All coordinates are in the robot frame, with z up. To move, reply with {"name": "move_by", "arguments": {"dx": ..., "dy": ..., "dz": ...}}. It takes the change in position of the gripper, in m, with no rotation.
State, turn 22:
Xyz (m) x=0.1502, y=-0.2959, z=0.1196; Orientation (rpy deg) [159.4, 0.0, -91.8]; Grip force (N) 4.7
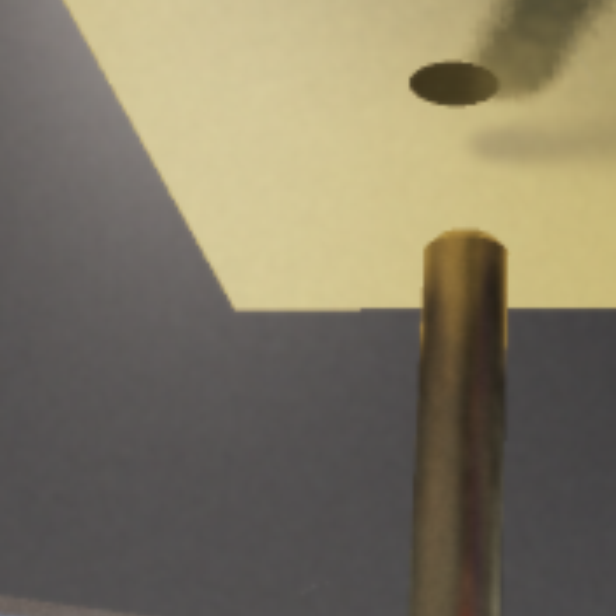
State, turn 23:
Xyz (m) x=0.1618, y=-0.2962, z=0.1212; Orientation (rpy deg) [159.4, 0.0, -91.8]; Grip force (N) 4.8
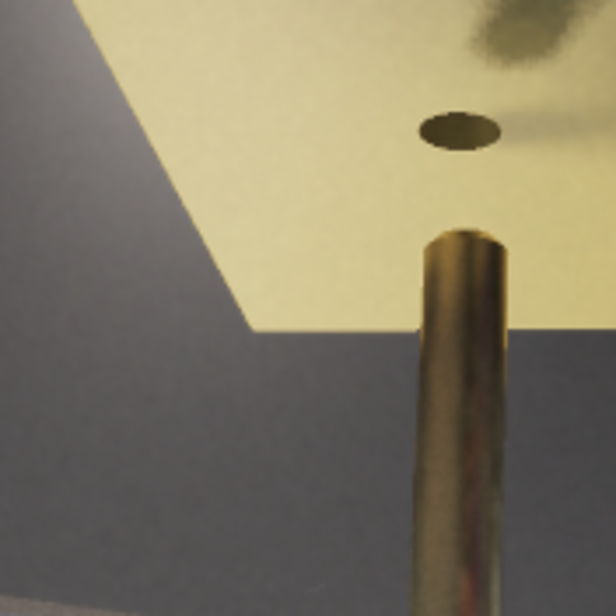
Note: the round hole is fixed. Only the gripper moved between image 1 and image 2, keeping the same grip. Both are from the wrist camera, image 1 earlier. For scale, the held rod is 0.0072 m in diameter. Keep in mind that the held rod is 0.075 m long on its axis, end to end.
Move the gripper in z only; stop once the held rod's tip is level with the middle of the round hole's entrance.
{"name": "move_by", "arguments": {"dx": 0.0000, "dy": 0.0000, "dz": -0.0106}}
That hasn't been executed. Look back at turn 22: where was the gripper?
x=0.1502, y=-0.2959, z=0.1196
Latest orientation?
[159.4, 0.0, -91.8]
